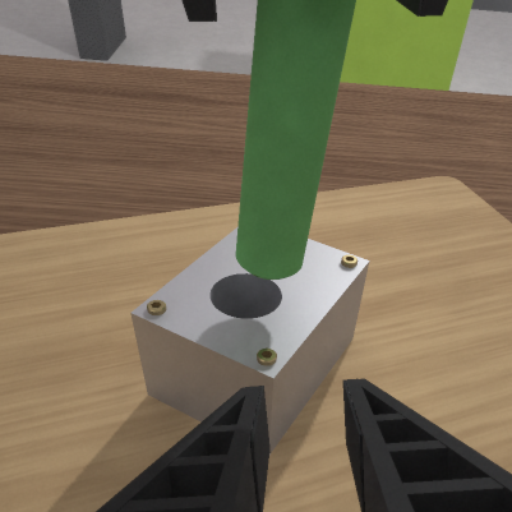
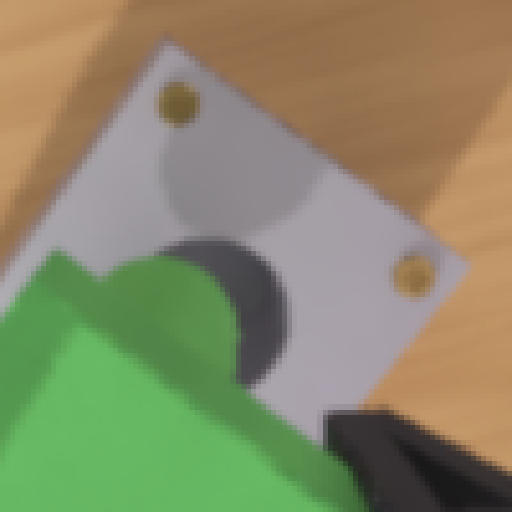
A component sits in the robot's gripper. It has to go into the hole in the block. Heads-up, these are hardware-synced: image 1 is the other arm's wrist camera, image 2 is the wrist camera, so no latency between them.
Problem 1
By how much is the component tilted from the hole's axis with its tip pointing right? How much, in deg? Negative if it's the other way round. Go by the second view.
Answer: 4.8
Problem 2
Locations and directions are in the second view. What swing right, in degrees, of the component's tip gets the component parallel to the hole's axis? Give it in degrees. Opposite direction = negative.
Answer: -4.8
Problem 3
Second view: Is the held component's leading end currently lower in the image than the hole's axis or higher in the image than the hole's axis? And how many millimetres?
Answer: 1 mm higher
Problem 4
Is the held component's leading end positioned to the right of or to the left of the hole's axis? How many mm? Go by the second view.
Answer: 7 mm left
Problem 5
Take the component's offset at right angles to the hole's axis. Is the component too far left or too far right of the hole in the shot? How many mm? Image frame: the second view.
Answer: Left, 7 mm
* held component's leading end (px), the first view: (268, 263)
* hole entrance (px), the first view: (246, 295)
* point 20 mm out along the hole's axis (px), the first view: (246, 240)
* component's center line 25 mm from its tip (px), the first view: (280, 184)
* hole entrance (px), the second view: (205, 320)
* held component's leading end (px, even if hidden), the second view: (157, 332)
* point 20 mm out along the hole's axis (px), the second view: (212, 356)
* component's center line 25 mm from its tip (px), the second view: (142, 379)
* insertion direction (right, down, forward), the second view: [0.06, -0.29, 0.96]
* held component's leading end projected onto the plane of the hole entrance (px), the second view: (156, 310)
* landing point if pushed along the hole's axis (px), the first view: (267, 297)
